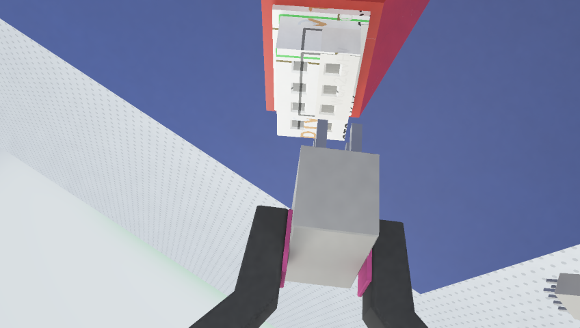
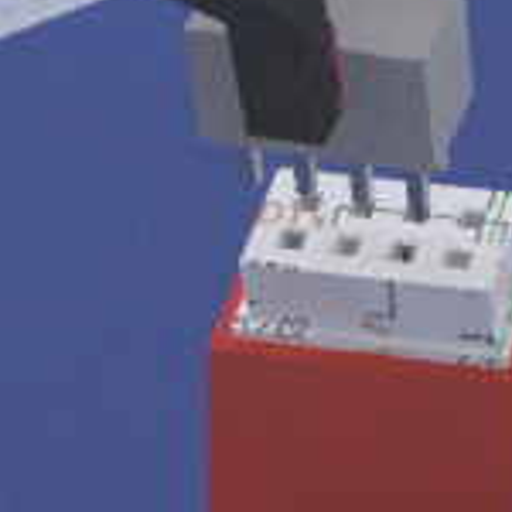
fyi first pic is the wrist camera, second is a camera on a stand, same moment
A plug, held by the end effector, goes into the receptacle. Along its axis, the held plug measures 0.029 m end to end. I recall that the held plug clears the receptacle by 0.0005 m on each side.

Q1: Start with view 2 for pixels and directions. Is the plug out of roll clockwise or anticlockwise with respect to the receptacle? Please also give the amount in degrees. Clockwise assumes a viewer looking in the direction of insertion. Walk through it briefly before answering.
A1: Across its leading end, its midline runs from (253, 160) to (437, 188)
Matched to the receptacle, that would run from (252, 164) to (438, 184)
So it's rolled about 3° clockwise
Answer: clockwise, 3°
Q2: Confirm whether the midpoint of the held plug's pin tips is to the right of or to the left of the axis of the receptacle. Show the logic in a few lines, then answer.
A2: Leading end at (344, 174), receptacle at (382, 228)
Gap along the axis ≈ 14.8 mm
Pushed straight in, it lands at (355, 254)
Its miss has a component of 29.9 px to the left
Scale that way ≈ 7.19 px/mm
Offset = 29.9 / 7.19 = 4.2 mm
Answer: left
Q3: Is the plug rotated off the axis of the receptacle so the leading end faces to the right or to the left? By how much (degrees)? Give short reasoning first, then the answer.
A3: Leading end at (344, 174)
10 mm back along its center line: (337, 117)
If it were straight, that would be at (337, 118)
The difference has a component of 0.8 px to the right
At about 7.45 px/mm, that's 0.8 / 7.45 = 0.1 mm
Its back end leans asin(0.1 / 10) = 1° that way, so its leading end points to the left
Answer: left, 1°
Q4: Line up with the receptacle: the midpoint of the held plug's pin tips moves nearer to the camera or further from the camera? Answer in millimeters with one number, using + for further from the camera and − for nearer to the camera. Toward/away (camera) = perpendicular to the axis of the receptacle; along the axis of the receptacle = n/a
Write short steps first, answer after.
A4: View 2: leading end at (344, 174), receptacle at (382, 228)
View 1: leading end at (332, 152), receptacle at (313, 99)
Let g be the gap along the axis, d the offset away from view 2's camera, and s the offset to the right in view 2
s ≈ -4.2 mm
In view 2 it looks 7.9 mm out along the axis: 0.75 g + 0.67 d = 7.9
In view 1 it looks 5.7 mm across the axis (right is positive): -0.94 d - 0.34 s = 5.7
Solving: g = 14.6 mm, d = -4.5 mm
Answer: 4.5
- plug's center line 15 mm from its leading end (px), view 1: (328, 204)
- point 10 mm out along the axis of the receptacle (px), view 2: (375, 174)
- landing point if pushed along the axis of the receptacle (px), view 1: (334, 106)
